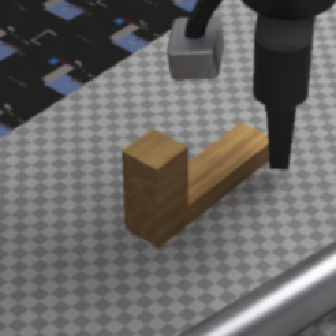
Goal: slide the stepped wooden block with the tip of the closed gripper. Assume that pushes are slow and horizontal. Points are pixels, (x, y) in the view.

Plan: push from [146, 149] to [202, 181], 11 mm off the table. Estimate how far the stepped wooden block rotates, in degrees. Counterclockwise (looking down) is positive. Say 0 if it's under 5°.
-27
